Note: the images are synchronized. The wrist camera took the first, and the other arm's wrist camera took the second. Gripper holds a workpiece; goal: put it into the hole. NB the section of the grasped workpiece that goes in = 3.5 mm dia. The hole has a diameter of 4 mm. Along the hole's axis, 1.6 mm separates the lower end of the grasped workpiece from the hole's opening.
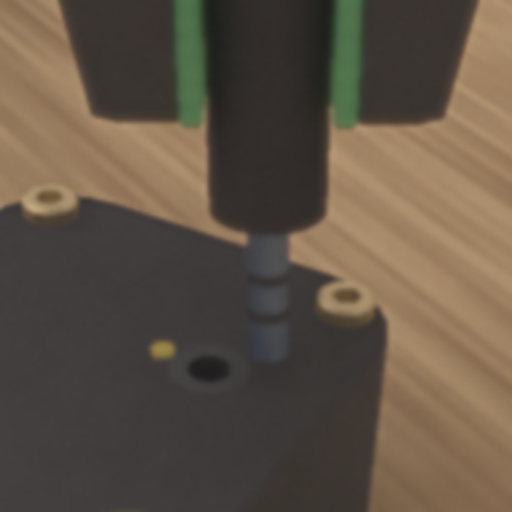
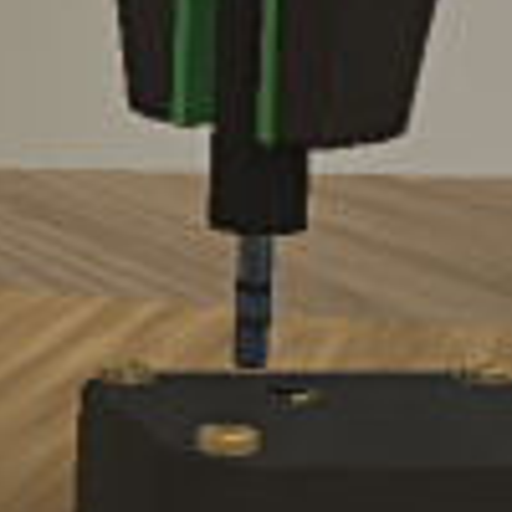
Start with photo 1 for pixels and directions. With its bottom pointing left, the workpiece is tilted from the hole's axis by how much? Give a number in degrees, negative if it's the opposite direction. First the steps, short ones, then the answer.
Bottom at (267, 356)
20 mm back along its center line: (268, 137)
If it were straight, that would be at (277, 145)
The difference has a component of 9.6 px left
At about 12.79 px/mm, that's 9.6 / 12.79 = 0.8 mm
Its back end leans asin(0.8 / 20) = 2° that way, so its bottom points right
Answer: -2

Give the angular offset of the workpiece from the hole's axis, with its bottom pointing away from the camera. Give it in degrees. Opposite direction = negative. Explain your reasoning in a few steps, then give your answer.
If it were straight, the workpiece would be seen about 55° from end-on
It's seen about 58° from end-on
Its back end leans 58 - 55 = 3° away from the camera, so its bottom points toward the camera
Answer: -3

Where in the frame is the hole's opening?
(209, 369)

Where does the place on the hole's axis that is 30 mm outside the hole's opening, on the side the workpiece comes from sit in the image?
(213, 36)

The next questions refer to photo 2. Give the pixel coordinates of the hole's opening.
(285, 391)

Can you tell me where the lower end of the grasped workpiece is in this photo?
(250, 366)

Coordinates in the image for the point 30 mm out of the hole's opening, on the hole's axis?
(308, 79)

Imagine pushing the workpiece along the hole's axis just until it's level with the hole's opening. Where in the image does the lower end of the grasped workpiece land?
(249, 382)

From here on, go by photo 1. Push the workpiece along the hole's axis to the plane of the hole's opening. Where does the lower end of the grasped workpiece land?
(267, 372)
